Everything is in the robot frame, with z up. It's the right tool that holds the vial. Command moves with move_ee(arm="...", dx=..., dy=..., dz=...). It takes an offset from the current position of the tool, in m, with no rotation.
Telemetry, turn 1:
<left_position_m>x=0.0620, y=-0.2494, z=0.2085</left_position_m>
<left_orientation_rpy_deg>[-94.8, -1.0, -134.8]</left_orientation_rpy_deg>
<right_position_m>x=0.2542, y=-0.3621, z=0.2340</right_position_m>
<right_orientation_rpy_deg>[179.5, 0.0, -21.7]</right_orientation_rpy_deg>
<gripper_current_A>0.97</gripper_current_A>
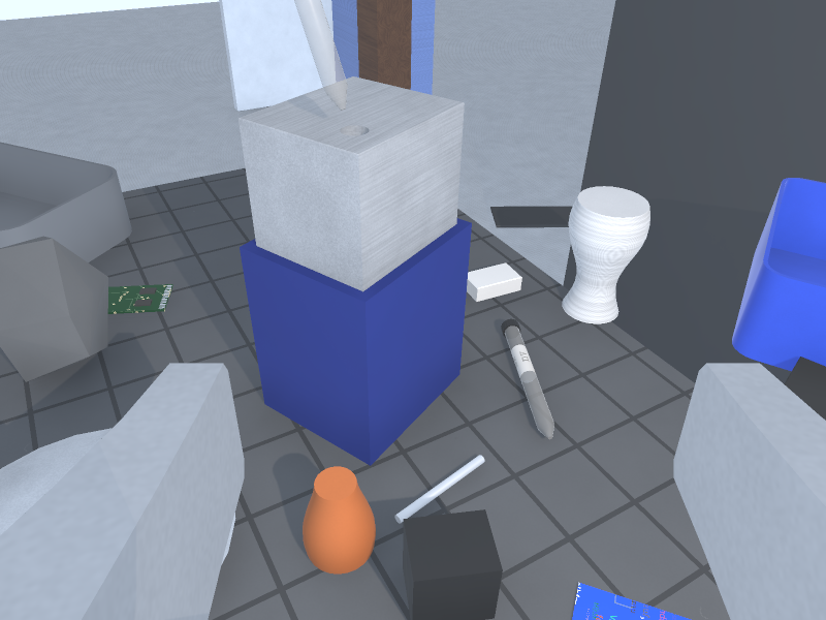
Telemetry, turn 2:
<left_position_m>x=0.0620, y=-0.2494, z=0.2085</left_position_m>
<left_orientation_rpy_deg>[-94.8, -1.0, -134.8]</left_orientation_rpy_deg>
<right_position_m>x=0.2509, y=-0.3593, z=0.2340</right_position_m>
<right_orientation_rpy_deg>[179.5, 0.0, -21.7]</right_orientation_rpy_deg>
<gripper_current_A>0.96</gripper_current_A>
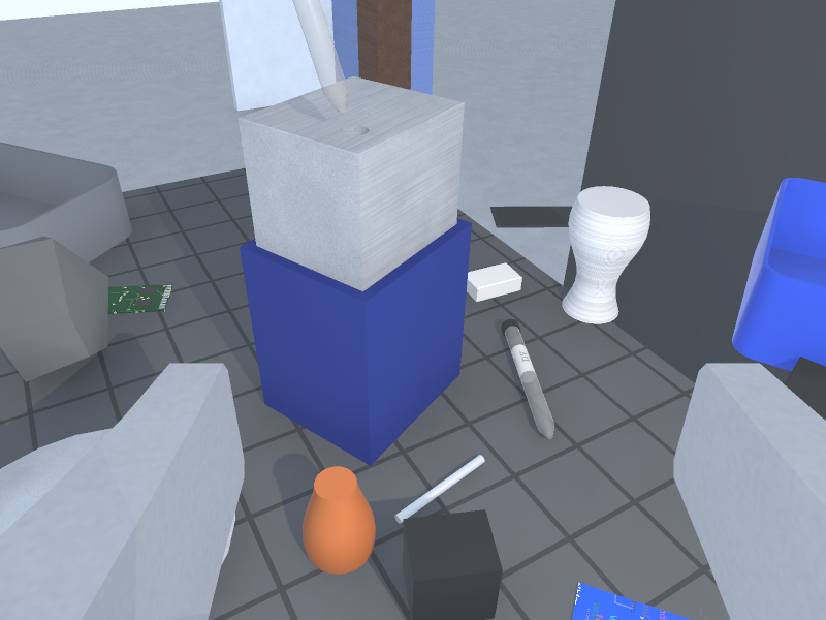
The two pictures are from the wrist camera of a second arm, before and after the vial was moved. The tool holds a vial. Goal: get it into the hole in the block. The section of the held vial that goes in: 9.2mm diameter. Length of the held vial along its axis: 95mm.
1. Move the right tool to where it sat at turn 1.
move_ee(arm="right", dx=0.0033, dy=-0.0028, dz=0.0000)

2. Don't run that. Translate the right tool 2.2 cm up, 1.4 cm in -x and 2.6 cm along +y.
move_ee(arm="right", dx=-0.0140, dy=0.0260, dz=0.0220)

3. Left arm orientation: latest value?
[-94.8, -1.0, -134.8]
